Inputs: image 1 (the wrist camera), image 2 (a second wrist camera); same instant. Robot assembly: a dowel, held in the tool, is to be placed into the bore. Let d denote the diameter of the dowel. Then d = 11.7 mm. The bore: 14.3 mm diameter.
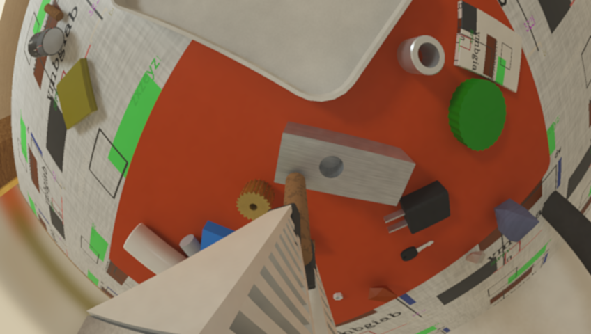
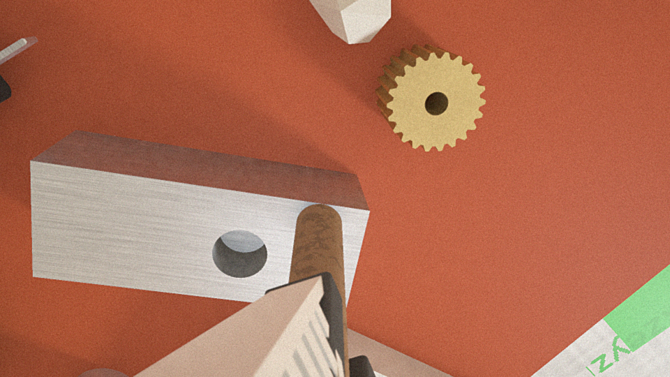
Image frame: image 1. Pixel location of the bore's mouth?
(331, 167)

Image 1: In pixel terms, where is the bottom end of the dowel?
(295, 181)

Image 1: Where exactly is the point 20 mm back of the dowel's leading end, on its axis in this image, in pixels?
(295, 199)

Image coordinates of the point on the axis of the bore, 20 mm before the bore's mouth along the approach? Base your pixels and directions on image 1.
(334, 184)

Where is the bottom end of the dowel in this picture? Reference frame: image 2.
(319, 224)

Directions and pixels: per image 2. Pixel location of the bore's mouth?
(239, 254)

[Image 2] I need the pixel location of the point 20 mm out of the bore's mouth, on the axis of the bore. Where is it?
(231, 298)

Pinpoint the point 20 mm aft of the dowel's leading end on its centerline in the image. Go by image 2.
(317, 267)

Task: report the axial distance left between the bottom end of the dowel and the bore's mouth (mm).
2 mm

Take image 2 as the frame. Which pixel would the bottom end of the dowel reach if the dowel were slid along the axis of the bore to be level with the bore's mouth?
(318, 220)

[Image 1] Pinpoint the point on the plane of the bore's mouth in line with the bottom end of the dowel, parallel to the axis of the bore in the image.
(295, 179)

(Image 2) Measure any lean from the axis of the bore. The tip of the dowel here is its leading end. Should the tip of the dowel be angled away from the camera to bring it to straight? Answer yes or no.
yes

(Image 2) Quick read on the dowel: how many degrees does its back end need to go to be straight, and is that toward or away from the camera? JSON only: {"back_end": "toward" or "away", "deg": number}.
{"back_end": "toward", "deg": 2}

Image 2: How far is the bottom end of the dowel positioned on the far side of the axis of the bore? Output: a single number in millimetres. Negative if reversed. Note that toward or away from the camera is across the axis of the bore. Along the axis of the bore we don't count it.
-10

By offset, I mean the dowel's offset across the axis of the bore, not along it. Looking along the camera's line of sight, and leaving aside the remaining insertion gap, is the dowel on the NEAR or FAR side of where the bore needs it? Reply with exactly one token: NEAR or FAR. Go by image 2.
NEAR

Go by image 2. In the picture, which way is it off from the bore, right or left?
right

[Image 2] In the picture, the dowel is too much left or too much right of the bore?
Too much right

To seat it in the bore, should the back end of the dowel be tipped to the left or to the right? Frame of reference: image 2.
right

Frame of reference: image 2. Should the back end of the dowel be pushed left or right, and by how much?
Right, 4°

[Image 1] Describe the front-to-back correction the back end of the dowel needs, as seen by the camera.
Leaning away from the camera
